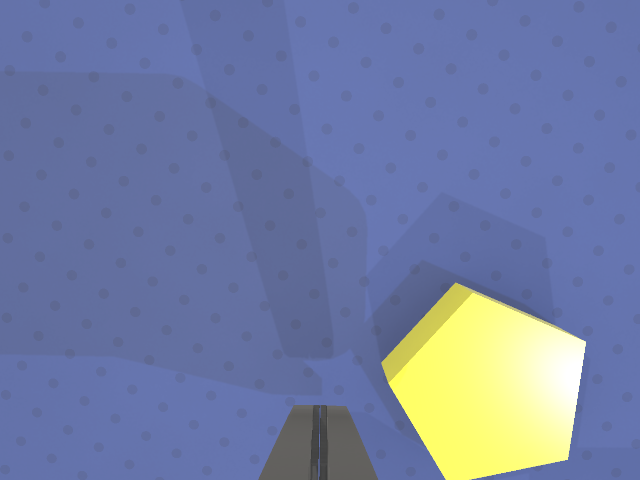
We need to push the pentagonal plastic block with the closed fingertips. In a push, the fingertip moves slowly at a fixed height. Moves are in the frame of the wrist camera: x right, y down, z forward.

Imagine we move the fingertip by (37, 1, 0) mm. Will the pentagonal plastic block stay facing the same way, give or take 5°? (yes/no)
no

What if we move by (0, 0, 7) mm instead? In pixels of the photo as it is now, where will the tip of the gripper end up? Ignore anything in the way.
(320, 403)
